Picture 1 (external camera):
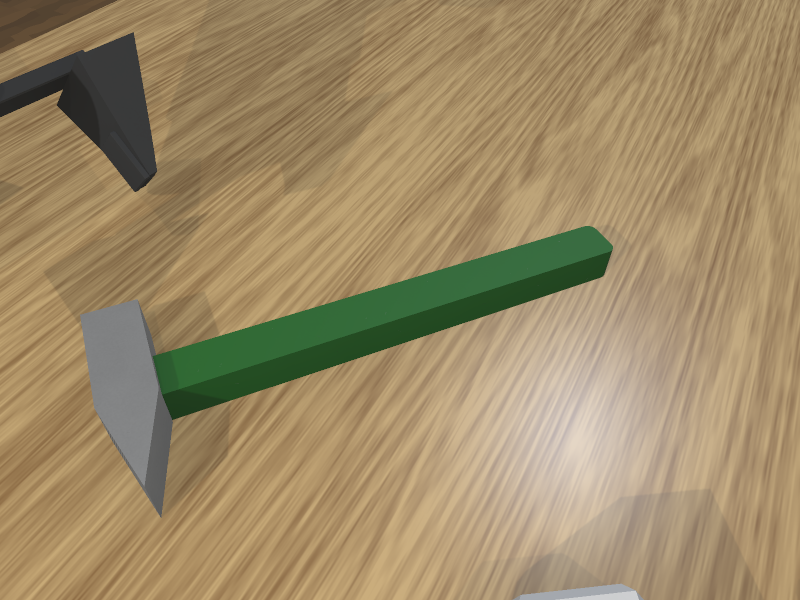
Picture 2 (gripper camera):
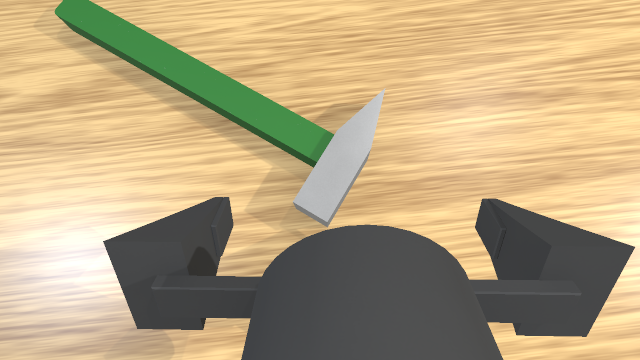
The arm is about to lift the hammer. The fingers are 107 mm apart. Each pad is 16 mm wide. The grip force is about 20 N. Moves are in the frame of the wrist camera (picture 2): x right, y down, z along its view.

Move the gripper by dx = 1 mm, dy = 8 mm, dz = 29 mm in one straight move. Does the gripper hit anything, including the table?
No.

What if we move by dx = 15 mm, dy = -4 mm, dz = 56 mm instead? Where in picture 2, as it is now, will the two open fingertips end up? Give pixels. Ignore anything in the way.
(279, 196) and (462, 198)

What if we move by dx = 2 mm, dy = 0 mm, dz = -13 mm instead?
(228, 213) and (495, 215)

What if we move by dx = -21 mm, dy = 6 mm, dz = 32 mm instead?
(207, 217) and (411, 218)

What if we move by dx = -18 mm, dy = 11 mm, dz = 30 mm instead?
(210, 228) and (417, 230)

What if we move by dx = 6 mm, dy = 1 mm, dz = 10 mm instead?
(250, 210) and (482, 212)

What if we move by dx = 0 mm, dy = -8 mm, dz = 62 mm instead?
(256, 188) and (433, 189)

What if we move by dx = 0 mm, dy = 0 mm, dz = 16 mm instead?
(239, 208) and (463, 210)
